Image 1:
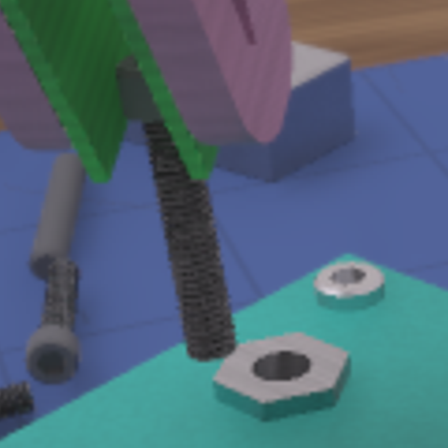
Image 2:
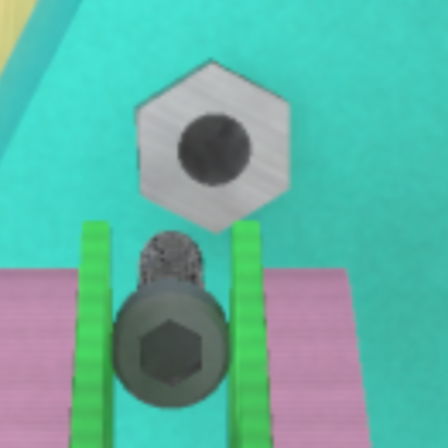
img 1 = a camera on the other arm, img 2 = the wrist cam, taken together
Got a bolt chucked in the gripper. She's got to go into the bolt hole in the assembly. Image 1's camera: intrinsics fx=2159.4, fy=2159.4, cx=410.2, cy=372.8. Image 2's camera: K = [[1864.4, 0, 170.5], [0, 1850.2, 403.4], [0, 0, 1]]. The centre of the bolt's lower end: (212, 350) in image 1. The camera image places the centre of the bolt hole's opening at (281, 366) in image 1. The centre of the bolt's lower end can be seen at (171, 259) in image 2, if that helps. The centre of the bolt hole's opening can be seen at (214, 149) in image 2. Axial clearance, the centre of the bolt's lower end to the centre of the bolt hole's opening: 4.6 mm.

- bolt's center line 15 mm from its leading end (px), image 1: (177, 165)
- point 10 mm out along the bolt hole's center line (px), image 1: (270, 252)
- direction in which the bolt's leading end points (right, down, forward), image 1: [0.13, 0.89, 0.44]
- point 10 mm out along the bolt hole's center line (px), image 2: (233, 182)
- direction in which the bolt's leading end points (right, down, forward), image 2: [0.00, -0.28, 0.96]
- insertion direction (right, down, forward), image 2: [-0.09, -0.32, 0.94]
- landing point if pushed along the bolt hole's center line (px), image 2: (164, 242)
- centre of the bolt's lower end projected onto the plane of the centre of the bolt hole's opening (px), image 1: (218, 402)

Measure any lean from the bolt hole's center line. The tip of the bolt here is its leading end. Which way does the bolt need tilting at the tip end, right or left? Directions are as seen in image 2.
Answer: Left

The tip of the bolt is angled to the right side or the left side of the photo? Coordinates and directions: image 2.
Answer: It is angled to the right side.

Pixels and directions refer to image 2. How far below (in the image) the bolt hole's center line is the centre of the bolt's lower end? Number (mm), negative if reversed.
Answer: 6

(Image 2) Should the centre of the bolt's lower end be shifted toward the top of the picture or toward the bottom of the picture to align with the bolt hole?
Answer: up

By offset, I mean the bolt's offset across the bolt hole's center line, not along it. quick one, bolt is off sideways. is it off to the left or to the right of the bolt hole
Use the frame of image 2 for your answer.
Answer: to the left

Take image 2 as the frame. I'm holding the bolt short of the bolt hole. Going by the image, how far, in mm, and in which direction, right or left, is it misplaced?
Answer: 3 mm, left

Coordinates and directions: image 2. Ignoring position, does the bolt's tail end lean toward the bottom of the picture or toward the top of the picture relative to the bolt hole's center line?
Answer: up

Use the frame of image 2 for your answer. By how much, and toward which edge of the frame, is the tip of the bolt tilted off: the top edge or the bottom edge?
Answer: 3° toward the bottom edge

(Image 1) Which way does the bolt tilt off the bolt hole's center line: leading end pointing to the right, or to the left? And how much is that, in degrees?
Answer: right, 4°
